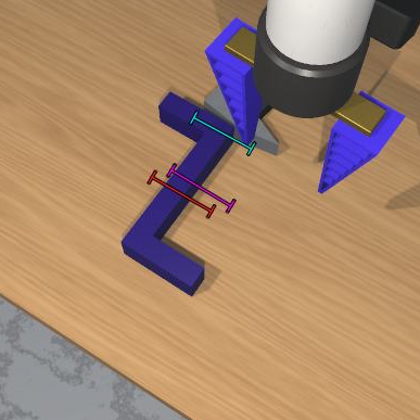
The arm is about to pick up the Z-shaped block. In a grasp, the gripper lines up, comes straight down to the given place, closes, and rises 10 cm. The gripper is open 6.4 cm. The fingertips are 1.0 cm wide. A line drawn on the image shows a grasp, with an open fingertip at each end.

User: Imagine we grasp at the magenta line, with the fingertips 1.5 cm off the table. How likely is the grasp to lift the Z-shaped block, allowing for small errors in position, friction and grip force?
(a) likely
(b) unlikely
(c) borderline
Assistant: a
